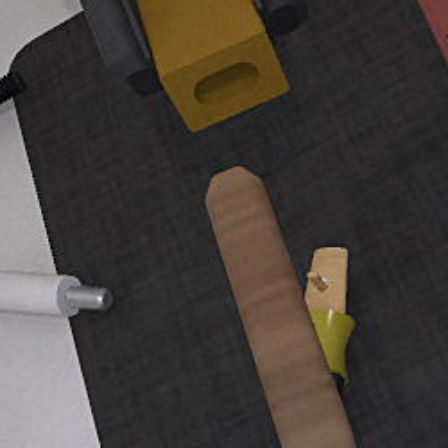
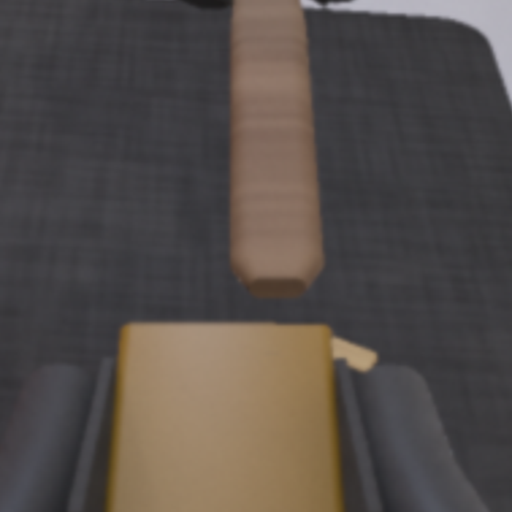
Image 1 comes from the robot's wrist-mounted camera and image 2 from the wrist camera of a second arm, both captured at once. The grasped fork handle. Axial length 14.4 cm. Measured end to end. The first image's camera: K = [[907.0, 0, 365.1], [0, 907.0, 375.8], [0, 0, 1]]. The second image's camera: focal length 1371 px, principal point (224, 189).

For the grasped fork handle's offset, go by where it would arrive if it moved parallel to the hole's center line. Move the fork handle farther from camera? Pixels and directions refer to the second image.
No
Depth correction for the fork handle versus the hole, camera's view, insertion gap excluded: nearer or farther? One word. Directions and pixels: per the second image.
nearer
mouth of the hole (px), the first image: (226, 84)
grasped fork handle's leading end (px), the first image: (228, 176)
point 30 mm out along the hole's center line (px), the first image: (271, 207)
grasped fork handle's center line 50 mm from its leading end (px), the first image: (310, 420)
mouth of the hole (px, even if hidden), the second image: (226, 378)
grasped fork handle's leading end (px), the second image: (277, 287)
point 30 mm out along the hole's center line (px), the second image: (227, 188)
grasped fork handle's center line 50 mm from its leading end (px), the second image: (268, 42)
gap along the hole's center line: 17 mm
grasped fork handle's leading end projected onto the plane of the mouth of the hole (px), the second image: (281, 402)
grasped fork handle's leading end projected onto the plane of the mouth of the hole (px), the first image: (206, 109)
